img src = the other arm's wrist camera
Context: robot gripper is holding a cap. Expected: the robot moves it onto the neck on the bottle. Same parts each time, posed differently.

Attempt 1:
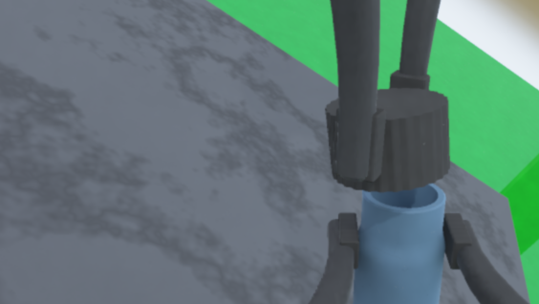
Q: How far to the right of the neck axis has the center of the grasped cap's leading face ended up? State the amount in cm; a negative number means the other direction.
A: -0.44
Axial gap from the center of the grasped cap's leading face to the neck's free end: 1.58 cm

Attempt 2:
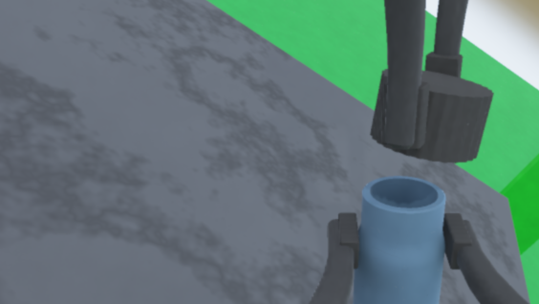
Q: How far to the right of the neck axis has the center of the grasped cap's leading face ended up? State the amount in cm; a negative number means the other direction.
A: 0.46
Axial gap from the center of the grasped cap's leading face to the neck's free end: 1.80 cm

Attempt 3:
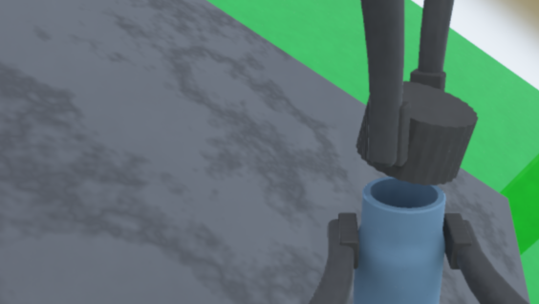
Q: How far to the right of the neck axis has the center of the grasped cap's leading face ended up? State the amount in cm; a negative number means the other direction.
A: 0.01
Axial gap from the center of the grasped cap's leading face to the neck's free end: 1.19 cm

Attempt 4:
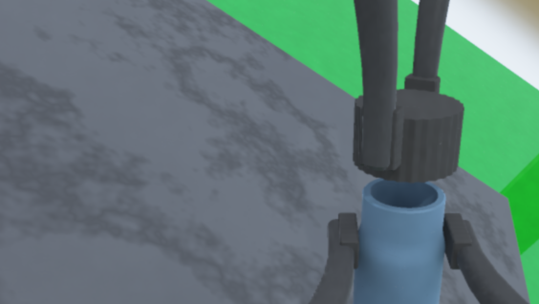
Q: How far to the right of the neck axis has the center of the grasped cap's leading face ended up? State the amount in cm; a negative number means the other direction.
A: -0.04
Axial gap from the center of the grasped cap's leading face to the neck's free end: 1.05 cm

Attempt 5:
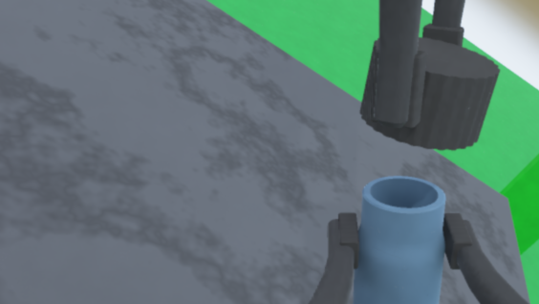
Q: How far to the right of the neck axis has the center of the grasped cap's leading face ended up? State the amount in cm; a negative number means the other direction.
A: 0.27
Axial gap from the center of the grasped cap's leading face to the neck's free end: 2.90 cm

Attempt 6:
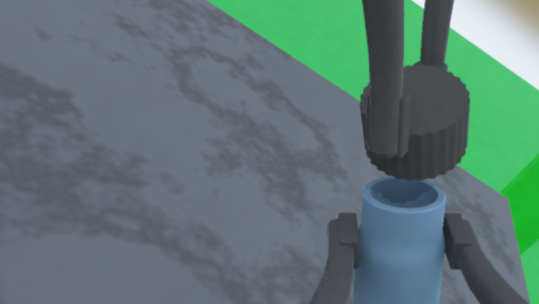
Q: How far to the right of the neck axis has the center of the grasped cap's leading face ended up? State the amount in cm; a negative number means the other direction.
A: 0.24
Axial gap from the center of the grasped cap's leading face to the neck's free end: 1.38 cm

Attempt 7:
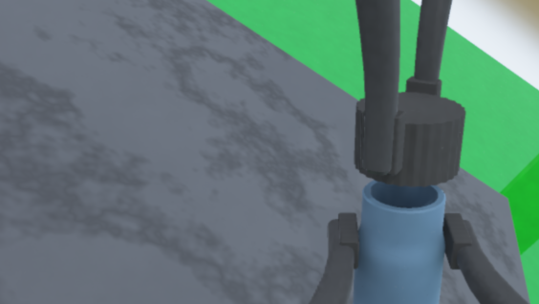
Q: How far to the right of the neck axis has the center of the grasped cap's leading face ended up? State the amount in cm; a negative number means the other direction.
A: 0.00
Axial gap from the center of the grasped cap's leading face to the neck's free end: 0.95 cm
